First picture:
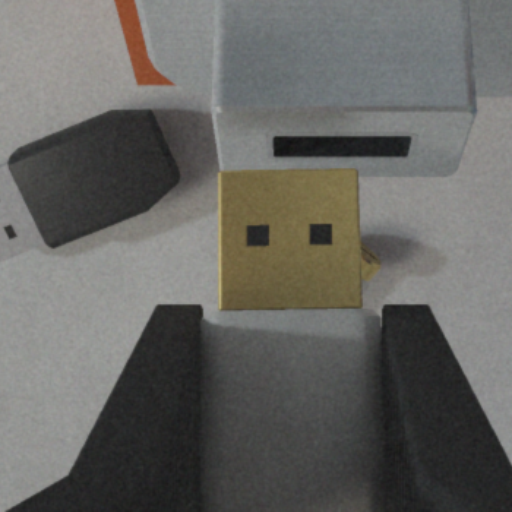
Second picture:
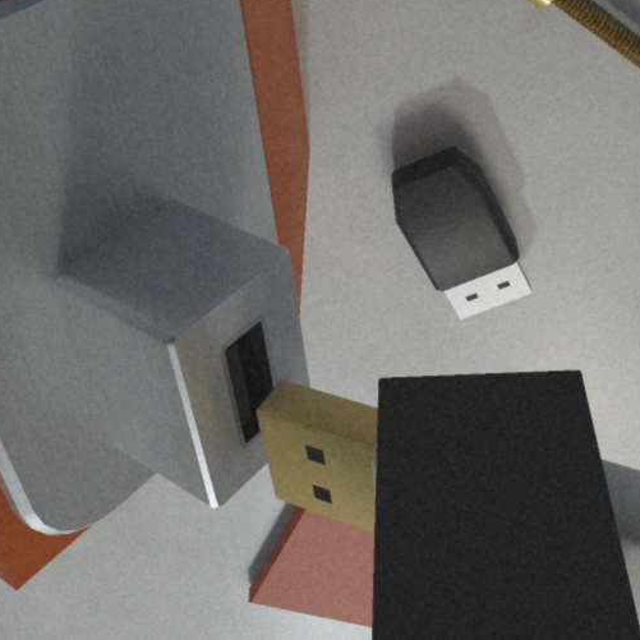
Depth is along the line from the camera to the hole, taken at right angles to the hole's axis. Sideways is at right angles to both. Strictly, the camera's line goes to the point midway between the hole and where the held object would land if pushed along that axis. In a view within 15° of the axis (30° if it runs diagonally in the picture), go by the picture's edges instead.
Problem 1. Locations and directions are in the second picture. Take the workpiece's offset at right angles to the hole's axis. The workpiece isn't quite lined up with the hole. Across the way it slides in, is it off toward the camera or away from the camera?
away

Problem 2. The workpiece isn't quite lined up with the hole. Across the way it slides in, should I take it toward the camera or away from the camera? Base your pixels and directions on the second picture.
toward

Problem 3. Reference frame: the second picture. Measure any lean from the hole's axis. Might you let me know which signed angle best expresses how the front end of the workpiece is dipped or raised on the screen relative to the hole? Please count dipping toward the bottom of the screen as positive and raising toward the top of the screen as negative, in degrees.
+10°

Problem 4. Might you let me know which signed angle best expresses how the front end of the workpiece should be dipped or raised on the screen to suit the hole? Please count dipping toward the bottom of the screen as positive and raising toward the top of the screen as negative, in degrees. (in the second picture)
-10°

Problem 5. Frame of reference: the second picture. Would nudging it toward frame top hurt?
No

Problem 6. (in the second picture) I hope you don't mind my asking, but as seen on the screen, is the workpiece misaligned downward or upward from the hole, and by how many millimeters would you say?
Downward, 3.4 mm

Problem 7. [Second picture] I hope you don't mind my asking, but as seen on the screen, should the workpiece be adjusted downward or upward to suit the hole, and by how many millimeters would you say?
Upward, 3.4 mm

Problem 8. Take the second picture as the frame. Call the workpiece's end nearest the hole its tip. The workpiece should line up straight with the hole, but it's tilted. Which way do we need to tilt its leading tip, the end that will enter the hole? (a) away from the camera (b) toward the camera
a
